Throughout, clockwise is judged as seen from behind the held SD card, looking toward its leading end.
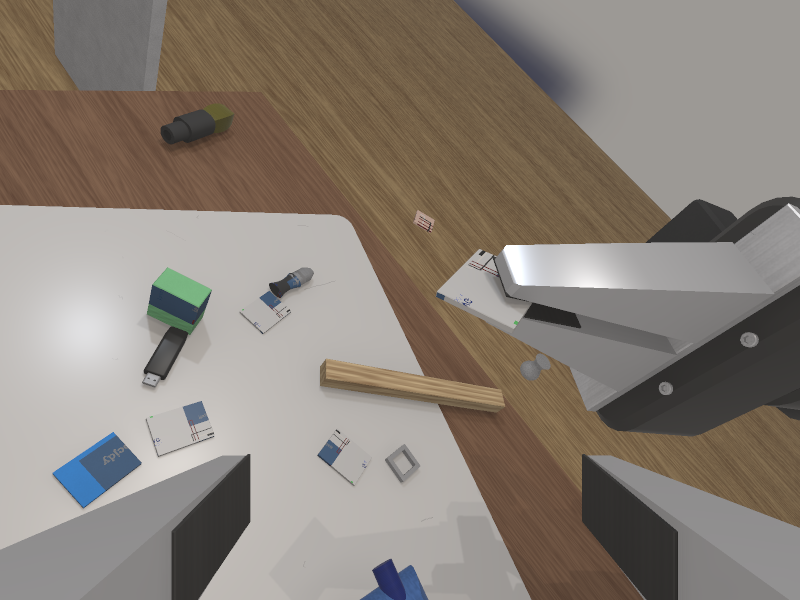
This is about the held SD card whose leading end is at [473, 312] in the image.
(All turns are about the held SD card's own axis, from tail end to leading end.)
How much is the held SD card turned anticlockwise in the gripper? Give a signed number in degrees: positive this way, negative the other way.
-18
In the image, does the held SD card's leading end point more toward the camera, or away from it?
toward
